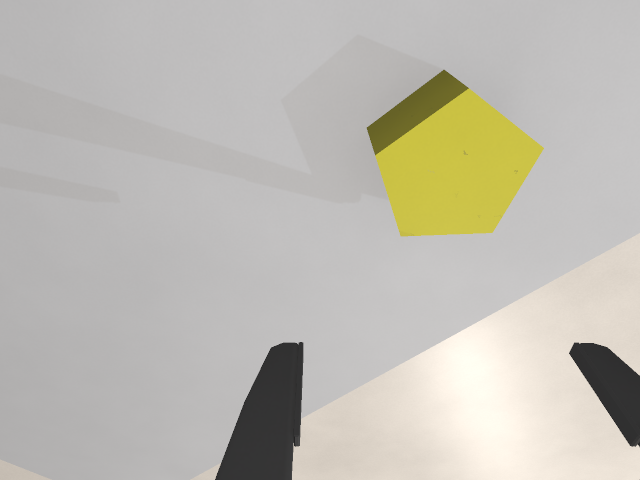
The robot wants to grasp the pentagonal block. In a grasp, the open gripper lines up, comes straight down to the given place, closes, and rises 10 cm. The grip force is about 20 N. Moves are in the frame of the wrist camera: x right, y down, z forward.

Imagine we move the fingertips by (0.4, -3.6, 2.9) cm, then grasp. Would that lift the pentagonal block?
No.

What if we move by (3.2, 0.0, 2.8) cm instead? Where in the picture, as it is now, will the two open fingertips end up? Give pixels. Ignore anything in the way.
(401, 324) and (613, 325)

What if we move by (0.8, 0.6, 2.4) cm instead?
(331, 347) and (549, 347)
